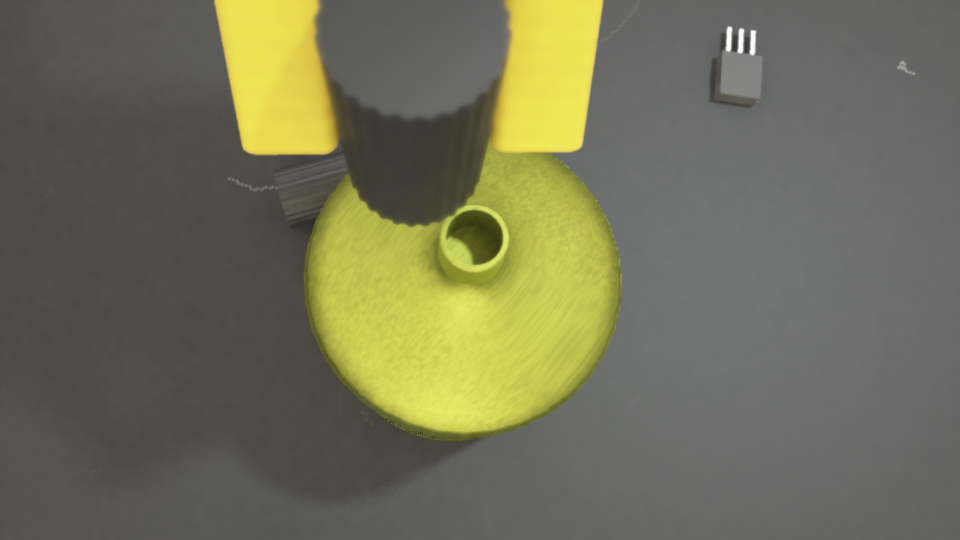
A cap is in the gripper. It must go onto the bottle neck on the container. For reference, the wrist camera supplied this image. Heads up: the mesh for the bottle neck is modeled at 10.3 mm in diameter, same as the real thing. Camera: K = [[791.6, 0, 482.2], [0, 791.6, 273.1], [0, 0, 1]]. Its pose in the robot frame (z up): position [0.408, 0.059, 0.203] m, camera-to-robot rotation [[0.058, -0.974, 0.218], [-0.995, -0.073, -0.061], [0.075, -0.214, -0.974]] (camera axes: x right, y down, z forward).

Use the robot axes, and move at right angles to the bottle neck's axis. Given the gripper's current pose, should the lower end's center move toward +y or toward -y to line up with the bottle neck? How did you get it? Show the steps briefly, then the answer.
Move to the right ≈ 8.7 mm, along [-0.04, -1.00, 0.00]
Move further from the camera ≈ -1.1 mm, along [1.00, -0.04, 0.00]
y: 8.7 × -1.0 + -1.1 × -0.04 = -8.7 mm
Answer: -y

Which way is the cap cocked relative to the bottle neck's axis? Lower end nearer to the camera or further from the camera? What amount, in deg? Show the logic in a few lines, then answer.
If it were straight, the cap would be seen about 20° from end-on
It's seen about 20° from end-on
Its top leans 20 - 20 = 0°
Answer: 0°

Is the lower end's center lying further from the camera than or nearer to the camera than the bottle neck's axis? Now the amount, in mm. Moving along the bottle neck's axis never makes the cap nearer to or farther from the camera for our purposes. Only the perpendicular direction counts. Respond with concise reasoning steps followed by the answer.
Lower end at x=415, y=162, bottle neck at x=474, y=237
Gap along the axis ≈ 25.3 mm
Pushed straight on, it lands at x=416, y=223
Its miss has a component of 7.5 px further from the camera
Scale that way ≈ 6.58 px/mm
Offset = 7.5 / 6.58 = 1.1 mm
Answer: 1.1 mm further

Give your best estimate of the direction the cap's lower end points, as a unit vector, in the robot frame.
[0.01, 0.01, -1.00]

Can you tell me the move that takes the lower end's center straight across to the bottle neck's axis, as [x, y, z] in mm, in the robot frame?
[-1.5, -8.7, 0.0]

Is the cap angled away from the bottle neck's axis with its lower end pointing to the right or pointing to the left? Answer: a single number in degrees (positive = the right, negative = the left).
0

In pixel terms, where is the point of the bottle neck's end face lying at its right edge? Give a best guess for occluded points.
x=509, y=241

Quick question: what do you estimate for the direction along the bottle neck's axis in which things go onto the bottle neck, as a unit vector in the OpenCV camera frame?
[-0.08, 0.21, 0.97]

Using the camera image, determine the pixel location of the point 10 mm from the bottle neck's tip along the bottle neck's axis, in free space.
x=479, y=217

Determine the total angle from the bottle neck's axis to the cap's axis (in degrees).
1
